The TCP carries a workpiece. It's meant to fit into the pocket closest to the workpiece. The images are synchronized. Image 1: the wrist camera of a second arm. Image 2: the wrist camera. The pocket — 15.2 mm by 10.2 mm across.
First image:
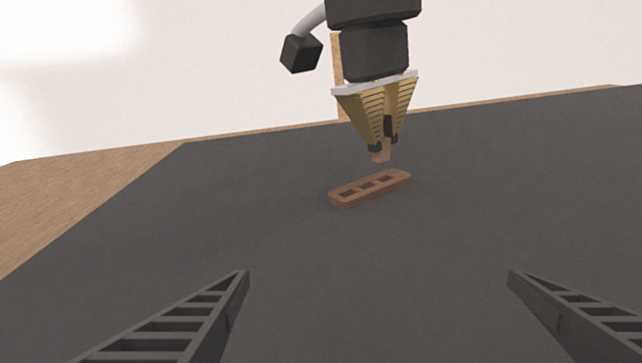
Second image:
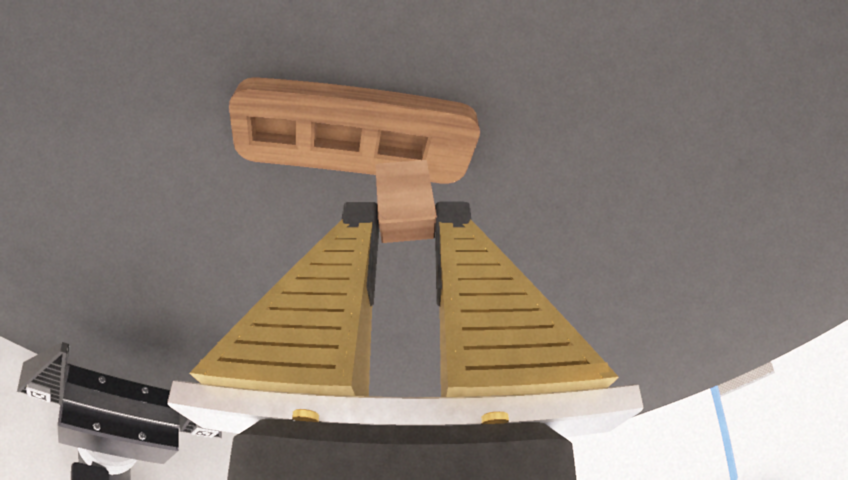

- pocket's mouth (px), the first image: (385,178)
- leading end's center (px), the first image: (380,161)
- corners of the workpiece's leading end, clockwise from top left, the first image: (372,161), (381,158), (389,160), (380,163)
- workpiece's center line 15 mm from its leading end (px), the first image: (381,145)
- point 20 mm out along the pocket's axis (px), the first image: (384,157)
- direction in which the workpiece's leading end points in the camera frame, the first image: [0.02, 0.94, 0.33]
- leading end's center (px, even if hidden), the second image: (401,172)
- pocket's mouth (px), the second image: (402,147)
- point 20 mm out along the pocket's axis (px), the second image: (401,191)
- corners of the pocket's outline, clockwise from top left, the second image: (381,132), (428,139), (422,162), (377,156)
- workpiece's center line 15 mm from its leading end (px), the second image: (405,211)
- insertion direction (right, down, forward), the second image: [-0.01, -0.79, 0.61]
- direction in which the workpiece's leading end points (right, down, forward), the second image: [-0.11, -0.81, 0.58]
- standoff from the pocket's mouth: 16.0 mm
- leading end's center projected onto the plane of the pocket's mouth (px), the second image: (402,138)
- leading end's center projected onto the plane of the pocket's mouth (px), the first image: (381,177)
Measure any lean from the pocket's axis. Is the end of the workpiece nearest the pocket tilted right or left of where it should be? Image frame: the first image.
left
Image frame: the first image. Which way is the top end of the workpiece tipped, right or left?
It's tipped right.
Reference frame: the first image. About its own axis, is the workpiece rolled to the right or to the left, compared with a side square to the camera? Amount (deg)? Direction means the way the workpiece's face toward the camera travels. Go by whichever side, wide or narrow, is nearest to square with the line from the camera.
Hard to tell from this view: somewhere between 59.0° left and 30.0° left. A closer look or another angle would help.
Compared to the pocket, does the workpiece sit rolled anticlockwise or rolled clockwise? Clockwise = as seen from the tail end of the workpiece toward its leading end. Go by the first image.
anticlockwise
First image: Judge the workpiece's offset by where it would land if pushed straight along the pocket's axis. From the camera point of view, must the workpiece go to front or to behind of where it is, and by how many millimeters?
To front, 2.5 mm
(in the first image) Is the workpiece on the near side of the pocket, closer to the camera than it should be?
No
